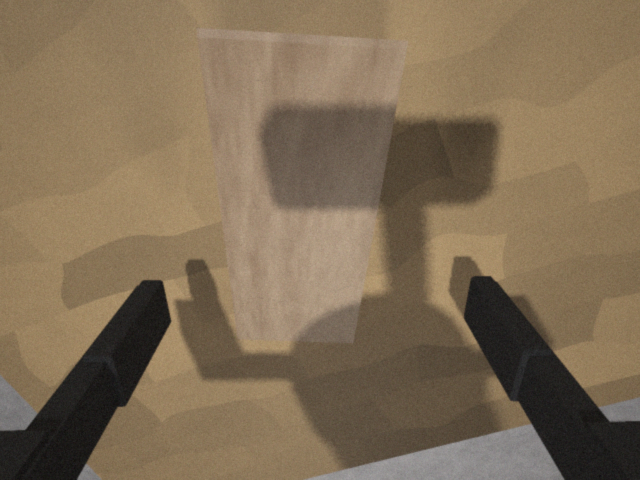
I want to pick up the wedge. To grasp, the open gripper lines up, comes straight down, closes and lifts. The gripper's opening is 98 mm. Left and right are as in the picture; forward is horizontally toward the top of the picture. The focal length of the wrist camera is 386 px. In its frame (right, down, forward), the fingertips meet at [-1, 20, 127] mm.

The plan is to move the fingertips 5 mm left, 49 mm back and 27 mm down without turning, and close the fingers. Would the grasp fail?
Yes.

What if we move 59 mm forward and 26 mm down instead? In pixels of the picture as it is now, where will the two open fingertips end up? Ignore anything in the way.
[164, 102] and [467, 99]
